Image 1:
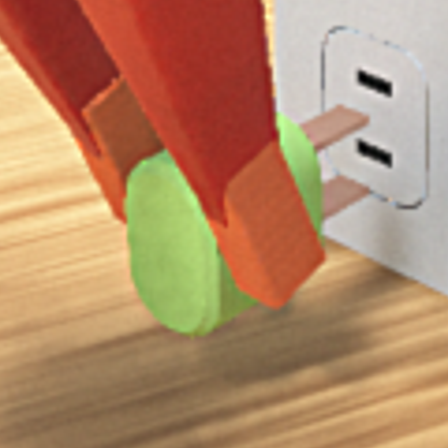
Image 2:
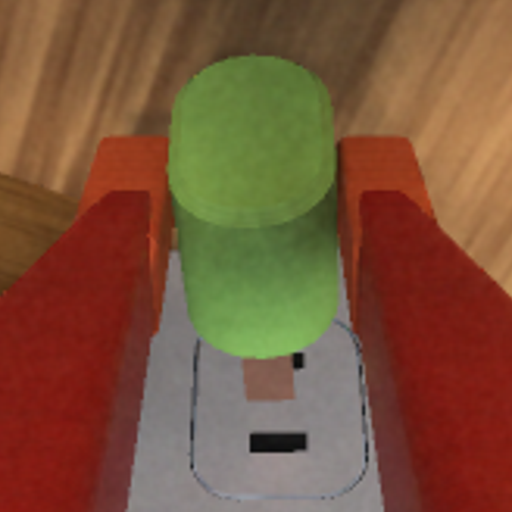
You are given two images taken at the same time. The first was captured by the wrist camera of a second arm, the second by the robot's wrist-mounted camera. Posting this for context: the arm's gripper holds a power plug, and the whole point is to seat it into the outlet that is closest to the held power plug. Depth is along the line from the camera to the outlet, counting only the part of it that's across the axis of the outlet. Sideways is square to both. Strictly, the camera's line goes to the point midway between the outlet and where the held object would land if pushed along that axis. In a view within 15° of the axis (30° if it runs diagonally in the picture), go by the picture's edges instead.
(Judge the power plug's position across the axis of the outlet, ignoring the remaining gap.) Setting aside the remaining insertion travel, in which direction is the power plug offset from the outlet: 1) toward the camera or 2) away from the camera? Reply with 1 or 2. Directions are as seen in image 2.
2

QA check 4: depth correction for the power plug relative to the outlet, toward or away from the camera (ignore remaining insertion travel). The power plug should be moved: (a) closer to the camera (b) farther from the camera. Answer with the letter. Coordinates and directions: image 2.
a

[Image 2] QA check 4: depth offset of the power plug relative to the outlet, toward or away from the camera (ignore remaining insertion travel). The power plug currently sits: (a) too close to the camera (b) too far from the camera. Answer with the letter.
b

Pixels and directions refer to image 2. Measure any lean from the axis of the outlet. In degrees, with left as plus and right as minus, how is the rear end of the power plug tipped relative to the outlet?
+2°

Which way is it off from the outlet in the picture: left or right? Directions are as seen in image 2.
Left
